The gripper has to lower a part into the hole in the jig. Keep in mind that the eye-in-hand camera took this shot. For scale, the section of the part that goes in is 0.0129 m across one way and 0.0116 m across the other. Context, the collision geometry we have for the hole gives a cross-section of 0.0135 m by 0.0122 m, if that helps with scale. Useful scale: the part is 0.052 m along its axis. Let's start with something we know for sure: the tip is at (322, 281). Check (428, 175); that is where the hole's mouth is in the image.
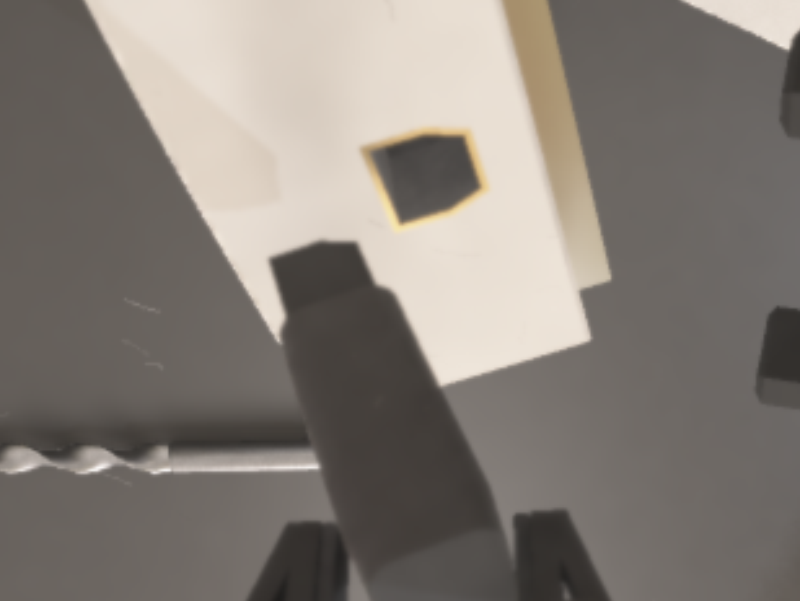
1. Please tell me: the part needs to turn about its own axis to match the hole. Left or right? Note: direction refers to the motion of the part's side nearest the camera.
Left
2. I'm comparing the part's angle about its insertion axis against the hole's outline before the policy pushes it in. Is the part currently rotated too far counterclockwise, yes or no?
No.
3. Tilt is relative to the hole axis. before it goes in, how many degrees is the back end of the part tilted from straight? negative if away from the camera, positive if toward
+7.8°
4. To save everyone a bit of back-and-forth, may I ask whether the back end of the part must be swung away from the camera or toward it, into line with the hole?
Away
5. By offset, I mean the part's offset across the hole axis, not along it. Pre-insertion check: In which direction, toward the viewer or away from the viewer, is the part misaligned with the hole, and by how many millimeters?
Away from the viewer, 8.7 mm
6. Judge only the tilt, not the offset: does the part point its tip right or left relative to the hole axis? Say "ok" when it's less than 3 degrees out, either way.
Left
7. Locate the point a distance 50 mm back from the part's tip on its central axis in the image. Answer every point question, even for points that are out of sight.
(442, 581)
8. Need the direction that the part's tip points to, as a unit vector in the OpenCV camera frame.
[-0.40, -0.55, 0.74]
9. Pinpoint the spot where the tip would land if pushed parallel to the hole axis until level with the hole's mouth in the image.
(319, 241)
